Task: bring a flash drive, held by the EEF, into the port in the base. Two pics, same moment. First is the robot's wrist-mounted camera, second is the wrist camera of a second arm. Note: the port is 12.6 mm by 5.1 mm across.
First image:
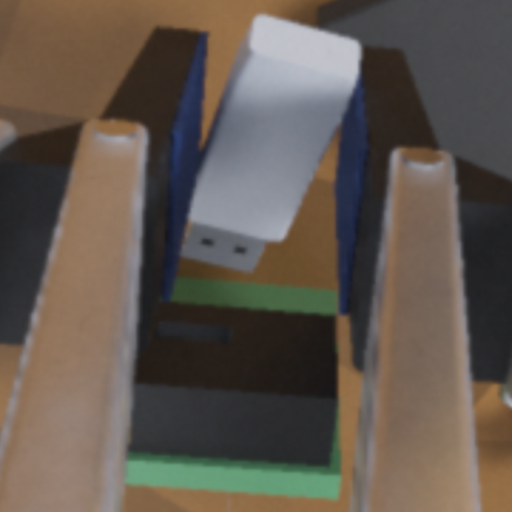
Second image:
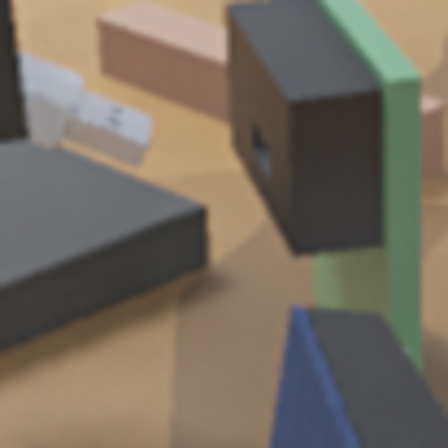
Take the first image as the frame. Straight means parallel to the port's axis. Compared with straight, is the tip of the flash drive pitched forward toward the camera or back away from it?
The tip is pitched back away from the camera.
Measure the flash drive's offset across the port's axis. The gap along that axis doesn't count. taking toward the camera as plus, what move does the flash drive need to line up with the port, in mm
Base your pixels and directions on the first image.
-2.0 mm
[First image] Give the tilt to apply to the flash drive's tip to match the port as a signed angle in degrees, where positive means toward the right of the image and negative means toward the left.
+10°
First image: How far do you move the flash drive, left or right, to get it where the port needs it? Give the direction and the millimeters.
3.0 mm left
